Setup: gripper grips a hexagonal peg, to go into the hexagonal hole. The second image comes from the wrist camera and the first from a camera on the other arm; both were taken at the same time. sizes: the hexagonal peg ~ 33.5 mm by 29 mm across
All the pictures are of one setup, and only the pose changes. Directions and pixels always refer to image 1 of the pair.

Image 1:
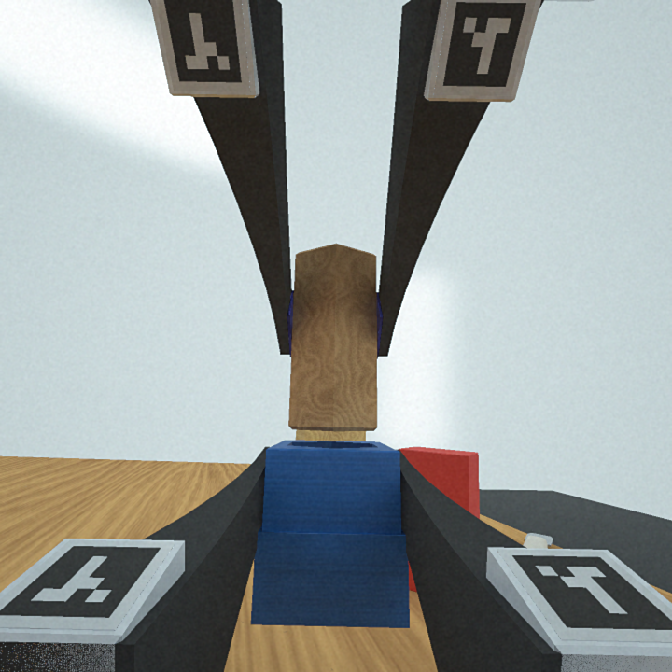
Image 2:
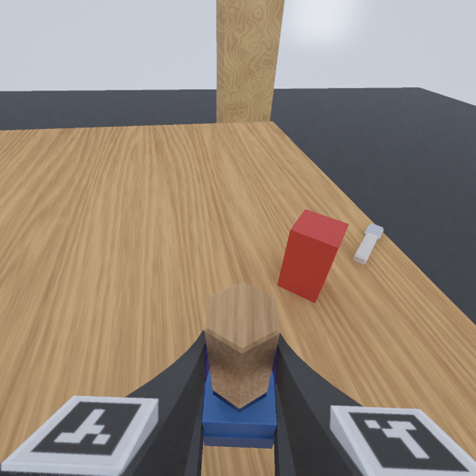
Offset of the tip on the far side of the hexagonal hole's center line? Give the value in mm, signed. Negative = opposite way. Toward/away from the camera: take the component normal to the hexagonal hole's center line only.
0.0
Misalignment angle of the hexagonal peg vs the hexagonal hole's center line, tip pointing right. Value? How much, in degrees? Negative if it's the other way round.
0
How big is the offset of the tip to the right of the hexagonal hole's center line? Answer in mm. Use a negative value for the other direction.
0.0
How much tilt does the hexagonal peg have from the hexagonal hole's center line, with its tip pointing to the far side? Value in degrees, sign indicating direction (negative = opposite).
0
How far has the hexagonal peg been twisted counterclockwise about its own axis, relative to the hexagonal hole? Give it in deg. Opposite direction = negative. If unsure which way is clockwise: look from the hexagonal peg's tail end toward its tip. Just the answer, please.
0
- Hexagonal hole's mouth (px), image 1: (332, 444)

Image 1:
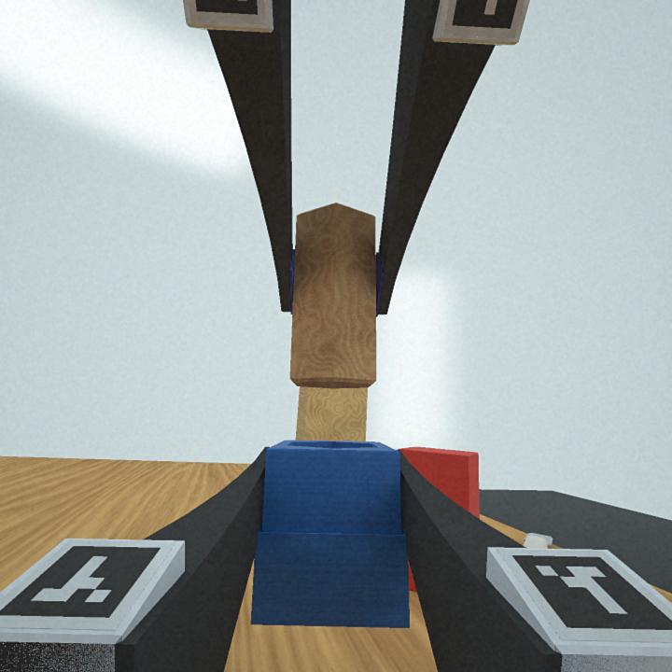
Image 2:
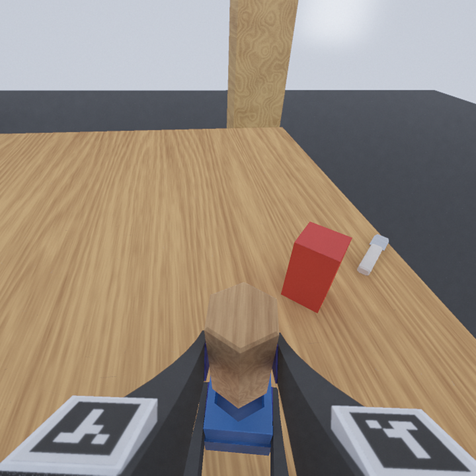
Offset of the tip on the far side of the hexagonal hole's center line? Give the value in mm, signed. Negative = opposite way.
0.0
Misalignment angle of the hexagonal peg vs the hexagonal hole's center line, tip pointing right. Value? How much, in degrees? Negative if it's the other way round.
0
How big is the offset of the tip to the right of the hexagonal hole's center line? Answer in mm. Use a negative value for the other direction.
-0.2
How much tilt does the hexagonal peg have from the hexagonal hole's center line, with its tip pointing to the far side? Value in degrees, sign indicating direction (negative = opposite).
0
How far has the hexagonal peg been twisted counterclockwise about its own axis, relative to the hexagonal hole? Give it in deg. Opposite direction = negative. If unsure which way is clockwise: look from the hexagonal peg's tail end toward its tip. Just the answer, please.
0
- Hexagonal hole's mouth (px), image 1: (332, 444)

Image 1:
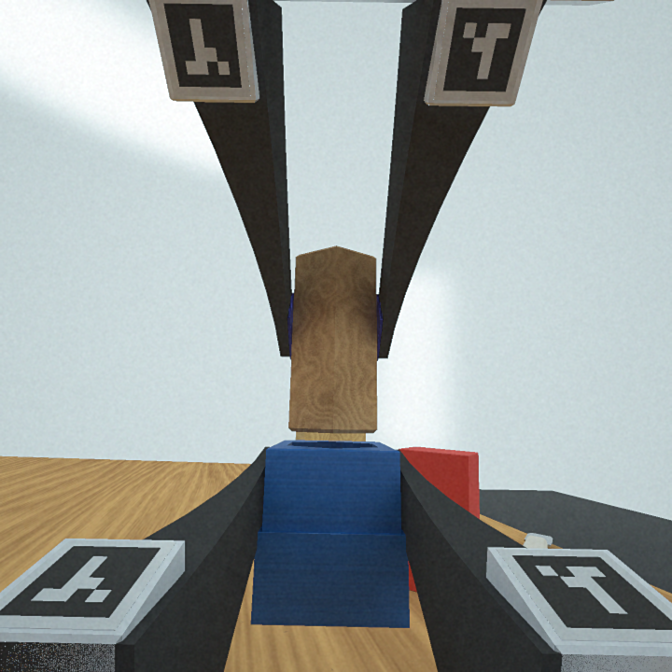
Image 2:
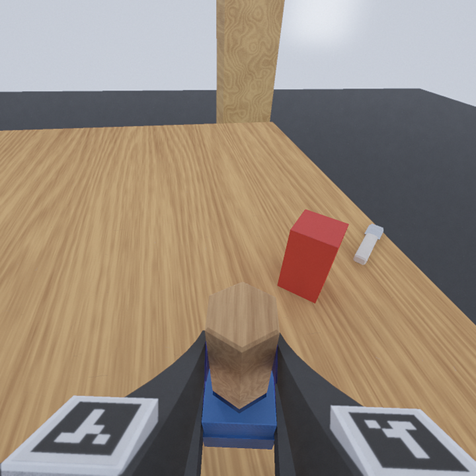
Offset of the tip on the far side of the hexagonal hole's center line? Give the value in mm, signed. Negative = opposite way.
0.1
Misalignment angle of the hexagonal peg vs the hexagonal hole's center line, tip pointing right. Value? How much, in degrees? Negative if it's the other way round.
0
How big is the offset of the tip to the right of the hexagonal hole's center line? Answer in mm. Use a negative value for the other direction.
0.0
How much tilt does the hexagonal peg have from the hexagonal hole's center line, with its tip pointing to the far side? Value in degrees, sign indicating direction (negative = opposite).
0
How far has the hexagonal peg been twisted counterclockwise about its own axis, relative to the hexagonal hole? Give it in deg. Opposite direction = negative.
0
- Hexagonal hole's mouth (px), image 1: (332, 444)

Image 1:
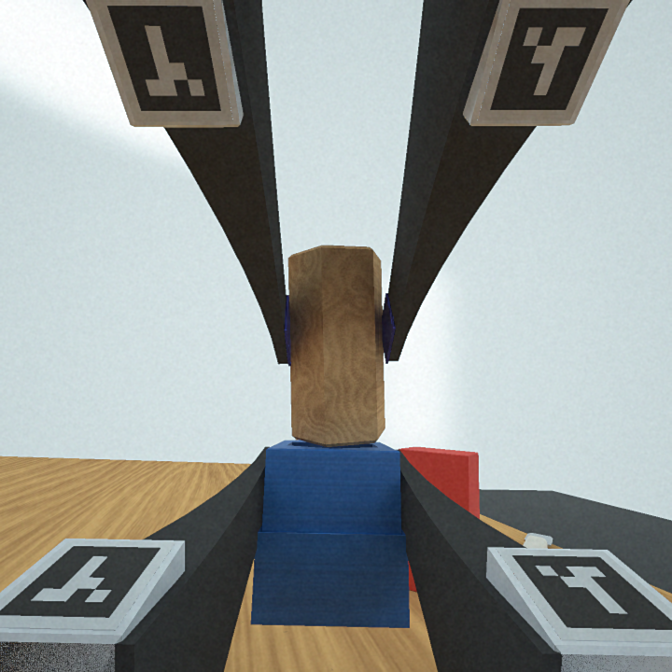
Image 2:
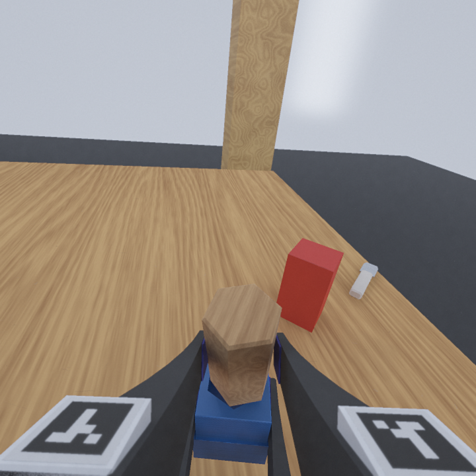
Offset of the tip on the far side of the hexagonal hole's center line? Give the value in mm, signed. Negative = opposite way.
-0.2
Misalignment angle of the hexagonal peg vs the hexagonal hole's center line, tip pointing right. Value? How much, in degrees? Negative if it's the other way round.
2
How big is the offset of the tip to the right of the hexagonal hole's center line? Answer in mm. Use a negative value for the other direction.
2.6
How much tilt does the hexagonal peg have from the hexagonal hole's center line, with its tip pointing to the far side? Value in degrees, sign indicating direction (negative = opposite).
11
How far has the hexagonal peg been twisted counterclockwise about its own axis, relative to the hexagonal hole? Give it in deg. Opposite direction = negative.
-17
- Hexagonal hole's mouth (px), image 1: (332, 444)

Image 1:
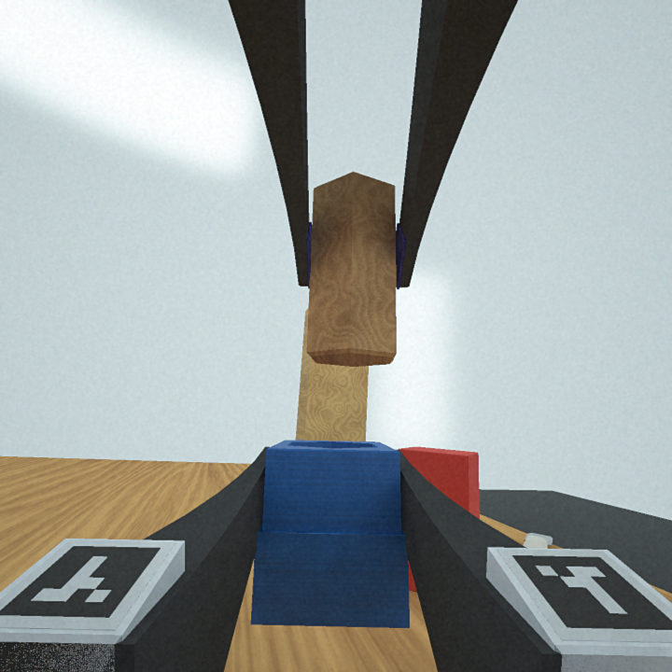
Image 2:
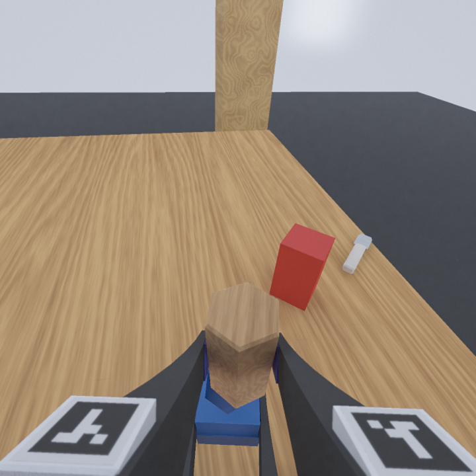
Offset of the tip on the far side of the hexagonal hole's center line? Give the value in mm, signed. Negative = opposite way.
-5.9
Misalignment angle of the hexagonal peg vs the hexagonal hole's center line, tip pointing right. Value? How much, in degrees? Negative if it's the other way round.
-1
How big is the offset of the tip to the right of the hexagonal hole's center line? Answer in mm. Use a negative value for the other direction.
6.4
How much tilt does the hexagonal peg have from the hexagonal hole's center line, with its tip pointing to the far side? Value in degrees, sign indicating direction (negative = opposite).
0
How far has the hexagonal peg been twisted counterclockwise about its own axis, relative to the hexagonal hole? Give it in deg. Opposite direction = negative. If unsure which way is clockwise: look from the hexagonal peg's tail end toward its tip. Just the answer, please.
-5
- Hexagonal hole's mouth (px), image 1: (332, 444)

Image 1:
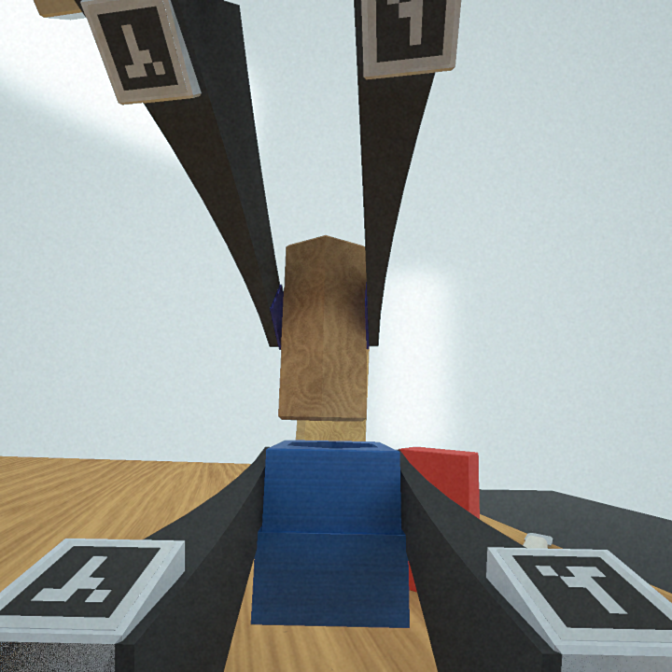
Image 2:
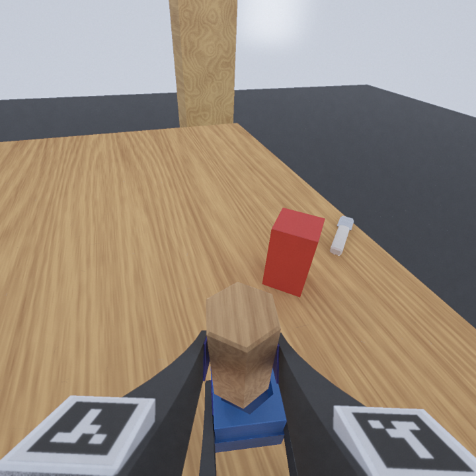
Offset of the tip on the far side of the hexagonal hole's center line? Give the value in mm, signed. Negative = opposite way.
0.1
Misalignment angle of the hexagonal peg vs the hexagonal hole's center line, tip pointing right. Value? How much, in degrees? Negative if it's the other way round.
0
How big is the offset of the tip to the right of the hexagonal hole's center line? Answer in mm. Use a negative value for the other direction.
-3.5
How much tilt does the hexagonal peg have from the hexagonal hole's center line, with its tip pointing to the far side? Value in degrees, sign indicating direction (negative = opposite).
0
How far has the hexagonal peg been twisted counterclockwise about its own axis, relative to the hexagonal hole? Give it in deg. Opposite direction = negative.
-1
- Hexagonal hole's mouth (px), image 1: (332, 444)
